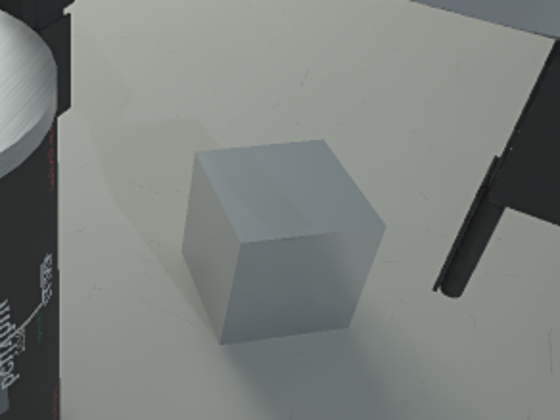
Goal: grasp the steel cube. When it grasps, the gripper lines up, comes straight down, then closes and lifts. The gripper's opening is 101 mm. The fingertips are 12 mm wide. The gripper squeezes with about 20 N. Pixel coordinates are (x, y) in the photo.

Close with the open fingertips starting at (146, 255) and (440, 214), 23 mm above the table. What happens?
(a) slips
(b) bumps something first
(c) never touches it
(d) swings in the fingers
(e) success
e
